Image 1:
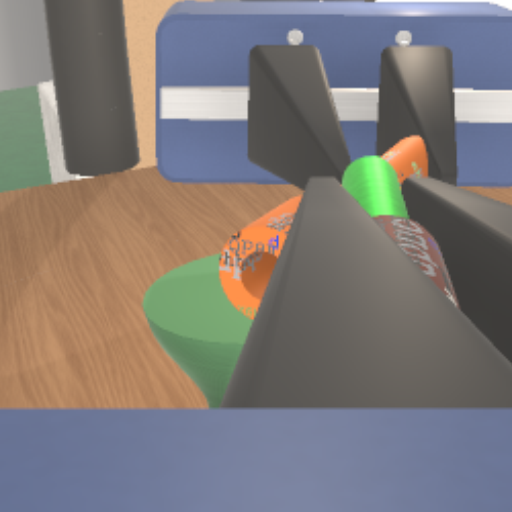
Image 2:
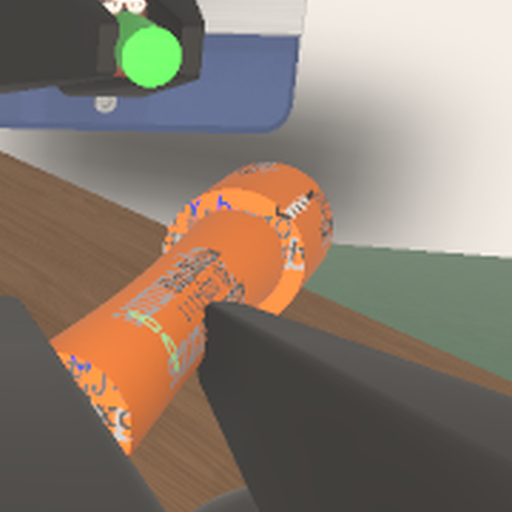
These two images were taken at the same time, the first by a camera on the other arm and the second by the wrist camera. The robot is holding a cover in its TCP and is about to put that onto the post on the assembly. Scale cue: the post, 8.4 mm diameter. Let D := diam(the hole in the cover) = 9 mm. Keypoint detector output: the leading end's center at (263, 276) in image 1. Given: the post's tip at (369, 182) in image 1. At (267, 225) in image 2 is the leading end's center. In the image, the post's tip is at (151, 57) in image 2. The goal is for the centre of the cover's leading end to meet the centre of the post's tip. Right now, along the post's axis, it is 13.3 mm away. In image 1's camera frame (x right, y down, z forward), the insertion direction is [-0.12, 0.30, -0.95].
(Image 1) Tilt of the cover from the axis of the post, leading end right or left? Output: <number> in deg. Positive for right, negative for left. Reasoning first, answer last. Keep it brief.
Leading end at (263, 276)
50 mm back along its center line: (360, 203)
If it were straight, that would be at (274, 192)
The difference has a component of 86.4 px right
At about 4.7 px/mm, that's 86.4 / 4.7 = 18.4 mm
Its back end leans asin(18.4 / 50) = 22° that way, so its leading end points left
So: -22
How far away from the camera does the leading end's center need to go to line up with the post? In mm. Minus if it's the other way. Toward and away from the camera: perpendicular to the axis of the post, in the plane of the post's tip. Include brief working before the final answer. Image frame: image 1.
Leading end at (263, 276), post at (369, 182)
Gap along the axis ≈ 13.3 mm
Pushed straight on, it lands at (260, 306)
Its miss has a component of 124.0 px farther from the camera
Scale that way ≈ 6.05 px/mm
Offset = 124.0 / 6.05 = 20.5 mm
So: -20.5
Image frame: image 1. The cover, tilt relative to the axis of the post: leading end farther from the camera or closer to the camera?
Closer
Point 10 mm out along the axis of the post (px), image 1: (366, 165)
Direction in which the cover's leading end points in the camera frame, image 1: [-0.47, 0.25, -0.84]
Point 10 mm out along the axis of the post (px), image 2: (160, 64)
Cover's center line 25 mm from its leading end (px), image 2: (227, 263)
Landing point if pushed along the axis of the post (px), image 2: (250, 207)
